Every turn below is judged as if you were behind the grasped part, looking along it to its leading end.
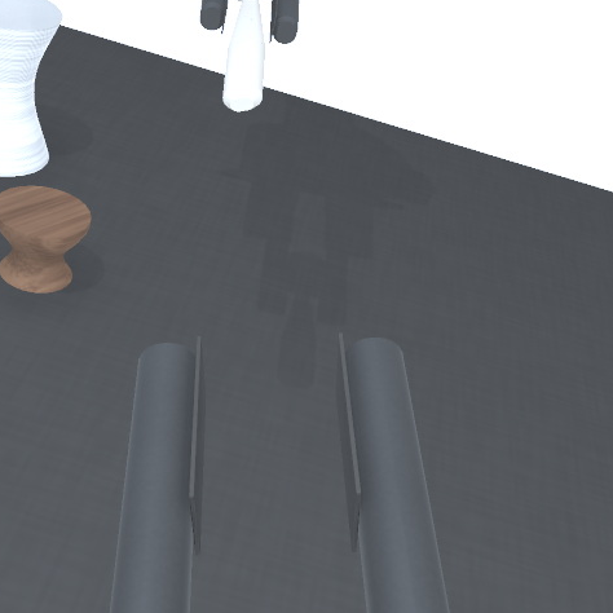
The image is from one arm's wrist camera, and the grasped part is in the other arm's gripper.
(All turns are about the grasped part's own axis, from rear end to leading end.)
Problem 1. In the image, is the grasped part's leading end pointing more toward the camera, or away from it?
Toward

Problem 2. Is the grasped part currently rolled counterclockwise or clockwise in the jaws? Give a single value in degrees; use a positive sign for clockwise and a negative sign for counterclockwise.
22

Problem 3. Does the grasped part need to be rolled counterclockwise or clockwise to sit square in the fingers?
Counterclockwise
